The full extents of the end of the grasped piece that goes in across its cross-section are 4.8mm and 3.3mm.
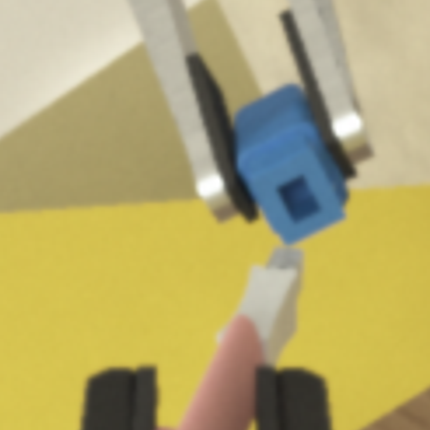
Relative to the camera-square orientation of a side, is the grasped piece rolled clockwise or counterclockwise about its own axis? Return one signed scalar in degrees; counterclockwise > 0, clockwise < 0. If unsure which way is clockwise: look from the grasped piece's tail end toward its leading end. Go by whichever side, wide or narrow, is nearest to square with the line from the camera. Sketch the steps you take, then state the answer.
Across its leading end, its midline runs from x=275, y=264 to x=303, y=267
Square to the camera, that would run from x=276, y=259 to x=302, y=271
So it's rolled about 21° counterclockwise
Answer: 21
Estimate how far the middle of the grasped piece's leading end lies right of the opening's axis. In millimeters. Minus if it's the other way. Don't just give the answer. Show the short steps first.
Leading end at x=289, y=265, opening at x=298, y=199
Gap along the axis ≈ 21.1 mm
Pushed straight in, it lands at x=279, y=214
Its miss has a component of 21.5 px left
Scale that way ≈ 7.66 px/mm
Offset = 21.5 / 7.66 = 2.8 mm
Answer: -2.8
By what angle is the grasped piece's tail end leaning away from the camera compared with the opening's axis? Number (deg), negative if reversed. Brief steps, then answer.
Leading end at x=289, y=265
30 mm back along its center line: x=228, y=401
If it were straight, that would be at x=308, y=367
The difference has a component of 21.9 px away from the camera
At about 9.6 px/mm, that's 21.9 / 9.6 = 2.3 mm
Its tail end leans asin(2.3 / 30) = 4° that way, so its leading end points towards the camera
Answer: 4
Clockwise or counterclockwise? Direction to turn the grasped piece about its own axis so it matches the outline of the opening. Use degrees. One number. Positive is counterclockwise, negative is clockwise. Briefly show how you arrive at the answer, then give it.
Across its leading end, its midline runs from x=275, y=264 to x=303, y=267
Matched to the opening, that would run from x=277, y=270 to x=302, y=260
So it's rolled about 28° clockwise
Answer: 28
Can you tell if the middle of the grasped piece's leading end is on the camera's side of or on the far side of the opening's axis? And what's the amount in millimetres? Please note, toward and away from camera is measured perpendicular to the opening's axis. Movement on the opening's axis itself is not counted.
1.4 mm to the far side
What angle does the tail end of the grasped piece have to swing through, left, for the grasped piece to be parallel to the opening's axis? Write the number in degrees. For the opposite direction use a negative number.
-16
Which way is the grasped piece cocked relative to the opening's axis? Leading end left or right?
right
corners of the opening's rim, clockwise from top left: x=275, y=188, x=303, y=174, x=321, y=210, x=294, y=224
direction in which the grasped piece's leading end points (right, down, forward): [0.25, -0.46, 0.85]
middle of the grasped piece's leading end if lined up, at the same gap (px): x=310, y=249
